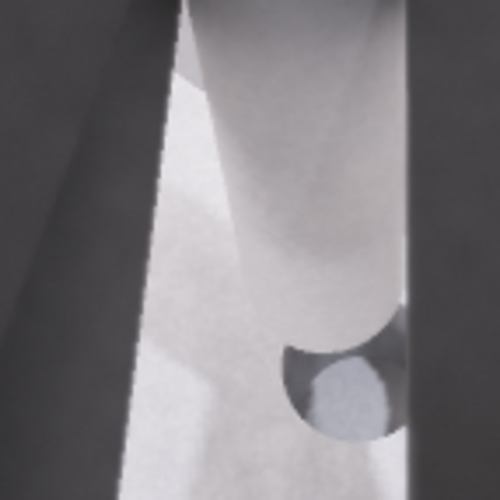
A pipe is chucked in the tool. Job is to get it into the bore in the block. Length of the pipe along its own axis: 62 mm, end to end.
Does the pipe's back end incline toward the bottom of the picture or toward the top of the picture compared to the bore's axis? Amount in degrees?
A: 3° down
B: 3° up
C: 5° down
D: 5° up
D

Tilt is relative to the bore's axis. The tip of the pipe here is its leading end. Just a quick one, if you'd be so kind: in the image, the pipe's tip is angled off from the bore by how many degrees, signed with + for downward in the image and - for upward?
+5°

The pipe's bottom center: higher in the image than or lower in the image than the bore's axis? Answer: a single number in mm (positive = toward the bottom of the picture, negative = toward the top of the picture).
-0.3
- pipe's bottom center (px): x=325, y=276
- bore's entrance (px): x=357, y=364
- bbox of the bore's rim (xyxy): [281, 290, 434, 442]
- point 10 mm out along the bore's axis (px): x=354, y=336
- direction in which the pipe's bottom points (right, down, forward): [0.00, 0.53, 0.85]
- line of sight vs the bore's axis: 14°
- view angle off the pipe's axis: 22°

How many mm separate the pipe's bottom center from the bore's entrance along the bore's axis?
Unclear from nearly end-on: about 21 to 38 mm. A look from the side would help.
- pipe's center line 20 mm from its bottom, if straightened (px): x=312, y=188
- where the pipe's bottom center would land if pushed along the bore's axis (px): x=337, y=361
